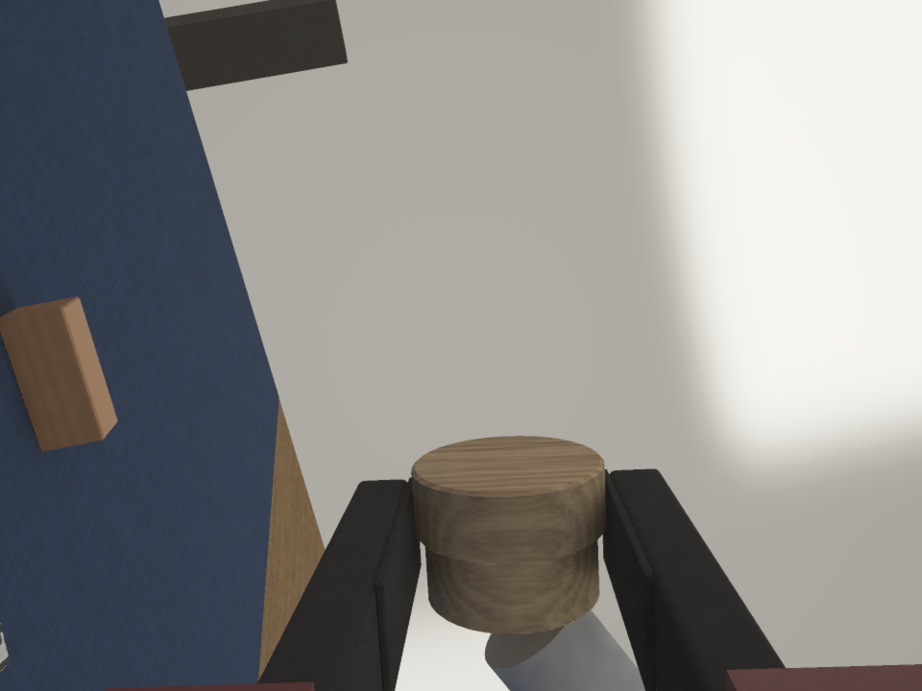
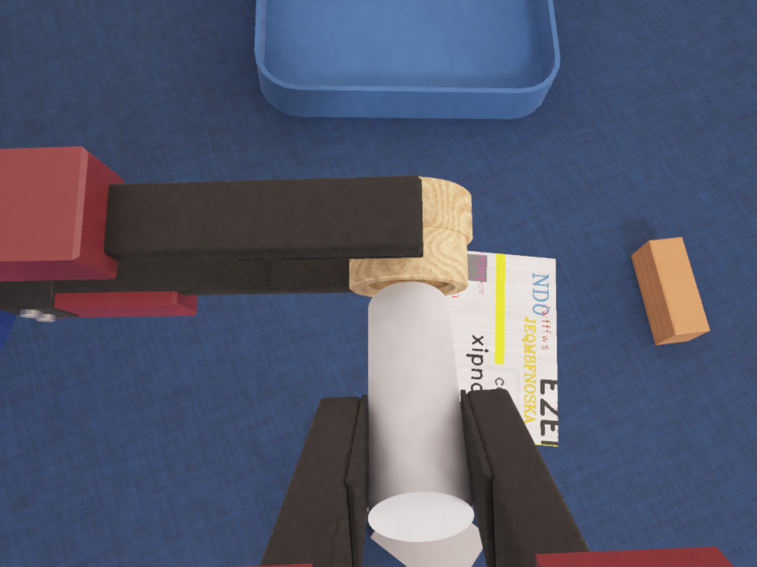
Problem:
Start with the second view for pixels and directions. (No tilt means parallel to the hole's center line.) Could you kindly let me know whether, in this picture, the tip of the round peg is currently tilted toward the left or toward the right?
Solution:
The tip is tilted toward the left.

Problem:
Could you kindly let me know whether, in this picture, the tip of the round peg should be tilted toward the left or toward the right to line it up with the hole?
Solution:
The tip should be tilted toward the right.

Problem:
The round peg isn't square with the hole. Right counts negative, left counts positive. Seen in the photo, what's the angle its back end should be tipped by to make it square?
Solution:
2°

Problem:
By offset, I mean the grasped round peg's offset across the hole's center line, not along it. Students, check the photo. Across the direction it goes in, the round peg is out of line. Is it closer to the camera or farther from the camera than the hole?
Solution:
Closer

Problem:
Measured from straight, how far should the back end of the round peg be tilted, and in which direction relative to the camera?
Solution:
34°, away from the camera

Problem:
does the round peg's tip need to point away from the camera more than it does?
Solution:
no
